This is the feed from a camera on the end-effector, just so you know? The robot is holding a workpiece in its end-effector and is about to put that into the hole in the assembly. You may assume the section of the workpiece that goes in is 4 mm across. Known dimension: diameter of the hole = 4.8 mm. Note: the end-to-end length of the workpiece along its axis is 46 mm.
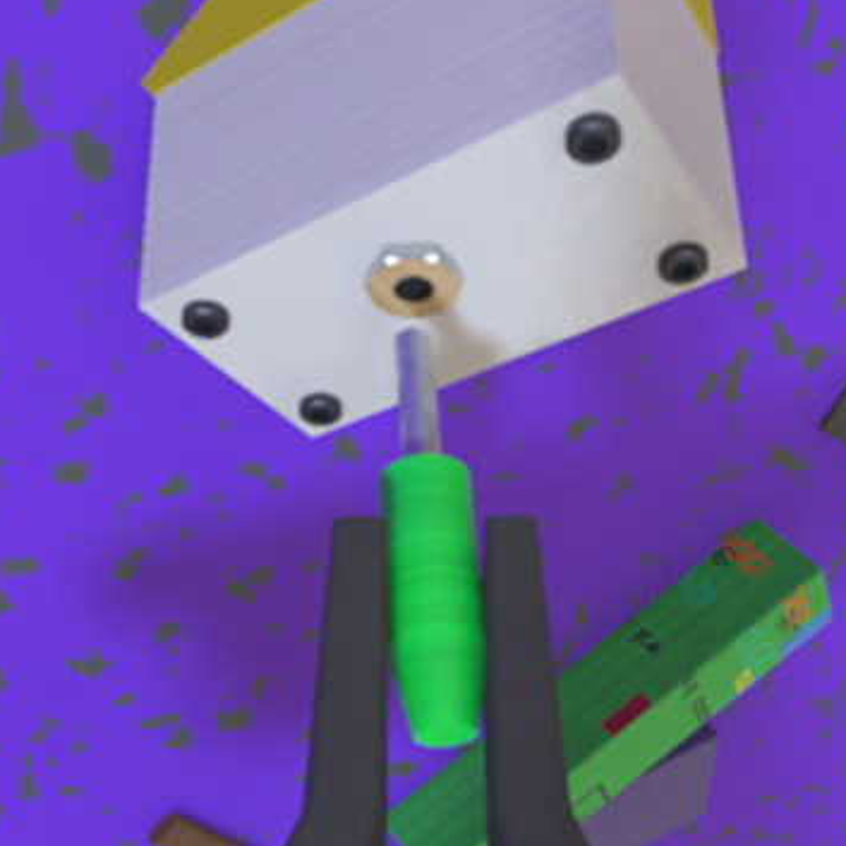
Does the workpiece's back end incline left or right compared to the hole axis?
right
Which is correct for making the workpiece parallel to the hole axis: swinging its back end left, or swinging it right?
left
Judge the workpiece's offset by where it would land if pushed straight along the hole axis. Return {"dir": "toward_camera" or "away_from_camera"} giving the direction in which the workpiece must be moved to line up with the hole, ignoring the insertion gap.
{"dir": "away_from_camera"}
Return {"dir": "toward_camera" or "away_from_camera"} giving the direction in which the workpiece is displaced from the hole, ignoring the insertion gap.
{"dir": "toward_camera"}
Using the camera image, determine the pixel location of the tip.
(411, 335)
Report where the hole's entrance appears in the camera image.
(413, 289)
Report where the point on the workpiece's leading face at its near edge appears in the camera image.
(411, 327)
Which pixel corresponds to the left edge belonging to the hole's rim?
(392, 289)
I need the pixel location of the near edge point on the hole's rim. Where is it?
(413, 275)
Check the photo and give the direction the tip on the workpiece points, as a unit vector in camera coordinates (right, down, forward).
[-0.07, -0.91, 0.42]
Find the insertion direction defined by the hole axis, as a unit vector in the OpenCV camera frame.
[-0.02, -0.91, 0.42]
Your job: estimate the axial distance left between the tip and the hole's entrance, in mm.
9.4
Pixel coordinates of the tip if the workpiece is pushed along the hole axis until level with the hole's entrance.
(410, 265)
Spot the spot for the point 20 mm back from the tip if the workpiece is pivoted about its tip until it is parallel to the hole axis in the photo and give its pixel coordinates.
(414, 496)
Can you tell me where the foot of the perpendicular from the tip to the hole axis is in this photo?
(415, 357)
